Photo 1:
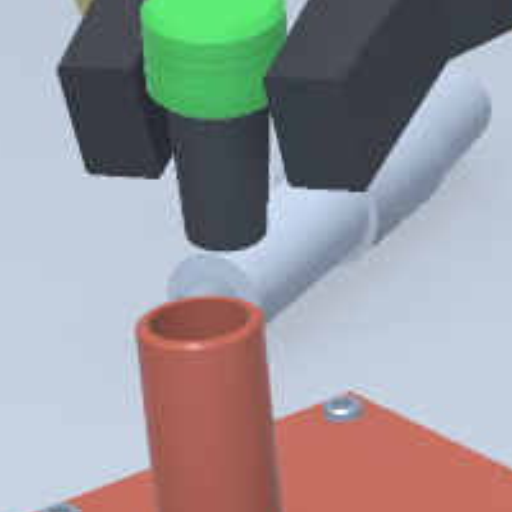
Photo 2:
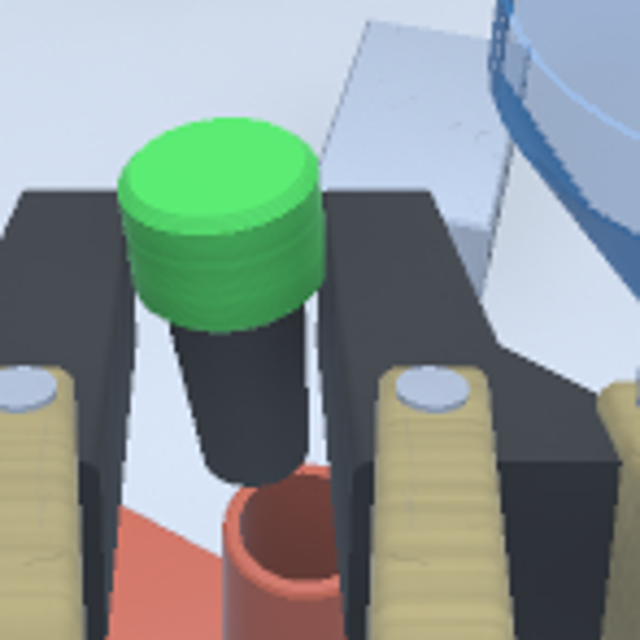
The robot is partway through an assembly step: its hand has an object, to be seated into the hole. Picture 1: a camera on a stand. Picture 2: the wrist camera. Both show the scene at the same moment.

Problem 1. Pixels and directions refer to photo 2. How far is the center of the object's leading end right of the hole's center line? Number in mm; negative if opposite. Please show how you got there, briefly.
Lower end at (255, 448), hole at (304, 526)
Gap along the axis ≈ 11.4 mm
Pushed straight in, it lands at (254, 527)
Its miss has a component of 49.6 px left
Scale that way ≈ 10.99 px/mm
Offset = 49.6 / 10.99 = 4.5 mm
Answer: -4.5
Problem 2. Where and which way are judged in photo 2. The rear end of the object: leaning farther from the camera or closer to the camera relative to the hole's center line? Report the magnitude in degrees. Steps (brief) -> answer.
Lower end at (255, 448)
20 mm back along its center line: (229, 263)
If it were straight, that would be at (258, 288)
The difference has a component of 27.1 px farther from the camera
At about 9.09 px/mm, that's 27.1 / 9.09 = 3.0 mm
Its rear end leans asin(3.0 / 20) = 9° that way, so its lower end points closer to the camera
Answer: 9 degrees farther
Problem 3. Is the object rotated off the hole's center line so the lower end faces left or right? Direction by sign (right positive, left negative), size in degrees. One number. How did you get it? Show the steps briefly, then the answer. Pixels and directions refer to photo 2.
Lower end at (255, 448)
20 mm back along its center line: (229, 263)
If it were straight, that would be at (258, 288)
The difference has a component of 30.7 px left
At about 12.6 px/mm, that's 30.7 / 12.6 = 2.4 mm
Its rear end leans asin(2.4 / 20) = 7° that way, so its lower end points right
Answer: 7
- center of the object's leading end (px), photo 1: (226, 230)
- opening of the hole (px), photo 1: (198, 319)
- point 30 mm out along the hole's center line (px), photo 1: (172, 72)
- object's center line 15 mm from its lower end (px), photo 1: (219, 115)
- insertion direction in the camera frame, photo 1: [0.10, 0.93, 0.36]
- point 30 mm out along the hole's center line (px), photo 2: (315, 299)
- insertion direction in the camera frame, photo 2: [0.00, 0.76, 0.65]
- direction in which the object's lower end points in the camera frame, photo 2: [0.11, 0.84, 0.52]
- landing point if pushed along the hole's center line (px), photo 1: (235, 322)
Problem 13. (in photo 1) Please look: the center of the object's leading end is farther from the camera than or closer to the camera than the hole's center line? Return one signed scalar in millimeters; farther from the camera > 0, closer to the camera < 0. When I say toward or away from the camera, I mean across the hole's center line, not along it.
-1.8
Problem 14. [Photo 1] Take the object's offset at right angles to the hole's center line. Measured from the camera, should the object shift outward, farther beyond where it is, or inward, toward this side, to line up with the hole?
Outward
